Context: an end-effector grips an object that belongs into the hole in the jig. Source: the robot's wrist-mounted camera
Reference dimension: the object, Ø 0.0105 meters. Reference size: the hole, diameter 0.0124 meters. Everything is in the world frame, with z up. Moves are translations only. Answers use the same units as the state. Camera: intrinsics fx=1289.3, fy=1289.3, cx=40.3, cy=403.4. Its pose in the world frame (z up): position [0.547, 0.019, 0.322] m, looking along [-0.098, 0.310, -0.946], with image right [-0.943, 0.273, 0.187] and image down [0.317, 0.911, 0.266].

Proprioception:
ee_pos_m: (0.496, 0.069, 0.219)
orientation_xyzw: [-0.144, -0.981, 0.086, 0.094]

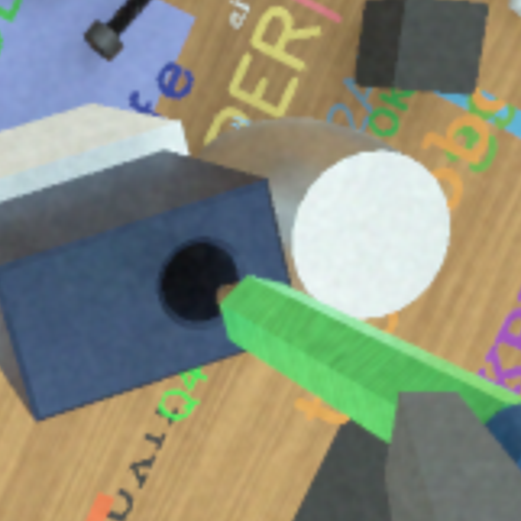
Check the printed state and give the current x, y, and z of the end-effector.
(0.496, 0.069, 0.219)

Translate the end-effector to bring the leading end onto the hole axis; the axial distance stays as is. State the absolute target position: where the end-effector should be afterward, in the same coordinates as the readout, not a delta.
(0.496, 0.069, 0.219)
